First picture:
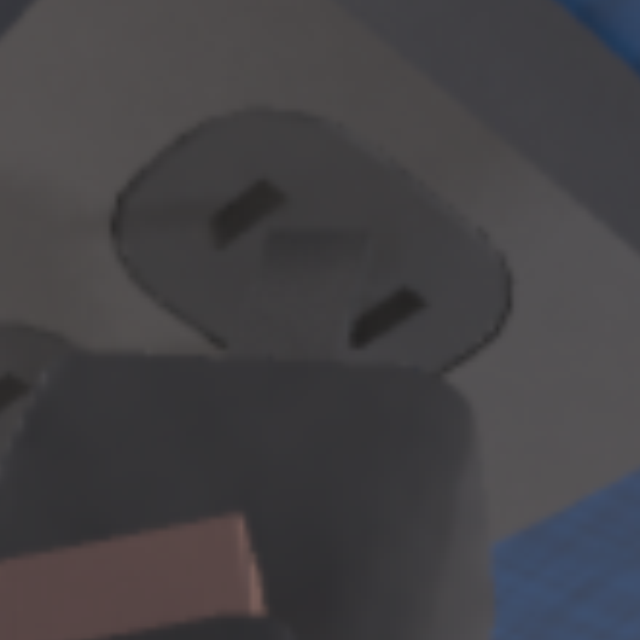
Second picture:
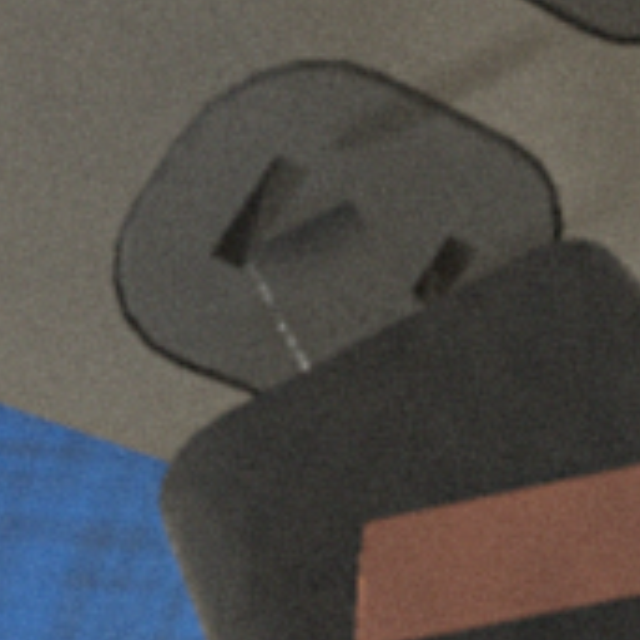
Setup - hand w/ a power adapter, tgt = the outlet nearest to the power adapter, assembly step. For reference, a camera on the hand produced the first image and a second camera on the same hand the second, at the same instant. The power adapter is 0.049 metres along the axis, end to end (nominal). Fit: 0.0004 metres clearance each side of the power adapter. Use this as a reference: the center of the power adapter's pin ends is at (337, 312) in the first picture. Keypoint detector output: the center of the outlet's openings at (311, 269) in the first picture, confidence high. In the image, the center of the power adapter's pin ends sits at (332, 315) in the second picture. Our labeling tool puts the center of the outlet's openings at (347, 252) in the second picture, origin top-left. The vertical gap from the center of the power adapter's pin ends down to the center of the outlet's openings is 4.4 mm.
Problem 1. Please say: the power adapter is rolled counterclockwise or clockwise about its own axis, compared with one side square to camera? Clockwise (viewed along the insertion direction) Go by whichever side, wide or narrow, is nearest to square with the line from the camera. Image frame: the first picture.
counterclockwise
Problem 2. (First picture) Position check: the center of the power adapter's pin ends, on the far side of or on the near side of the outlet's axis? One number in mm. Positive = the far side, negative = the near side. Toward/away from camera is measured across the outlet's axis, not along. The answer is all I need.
-0.9
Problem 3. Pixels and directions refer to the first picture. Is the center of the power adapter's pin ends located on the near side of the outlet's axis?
yes
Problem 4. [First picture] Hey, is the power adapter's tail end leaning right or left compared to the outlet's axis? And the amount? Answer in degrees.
6° left
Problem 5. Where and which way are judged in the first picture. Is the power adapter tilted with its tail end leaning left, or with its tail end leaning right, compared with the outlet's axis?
left
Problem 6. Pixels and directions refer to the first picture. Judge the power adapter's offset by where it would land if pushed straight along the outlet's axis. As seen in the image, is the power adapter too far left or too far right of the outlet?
Too far right
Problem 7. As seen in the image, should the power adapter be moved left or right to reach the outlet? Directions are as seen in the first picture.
Left
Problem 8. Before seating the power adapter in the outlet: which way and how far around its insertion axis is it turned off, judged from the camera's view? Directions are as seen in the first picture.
clockwise 38°
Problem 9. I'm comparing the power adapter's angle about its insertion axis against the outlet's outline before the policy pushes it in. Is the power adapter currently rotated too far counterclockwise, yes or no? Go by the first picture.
No.
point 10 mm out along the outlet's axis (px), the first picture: (291, 382)
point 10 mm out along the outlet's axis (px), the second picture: (395, 356)
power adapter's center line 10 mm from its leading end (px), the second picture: (399, 429)
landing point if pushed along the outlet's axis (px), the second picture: (314, 271)
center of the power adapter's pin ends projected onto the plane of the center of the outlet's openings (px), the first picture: (344, 264)
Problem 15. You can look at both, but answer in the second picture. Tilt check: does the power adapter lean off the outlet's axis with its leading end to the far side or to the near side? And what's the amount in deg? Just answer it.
3° to the near side
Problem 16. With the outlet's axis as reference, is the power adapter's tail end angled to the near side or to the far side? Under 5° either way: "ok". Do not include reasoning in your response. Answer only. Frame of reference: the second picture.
ok
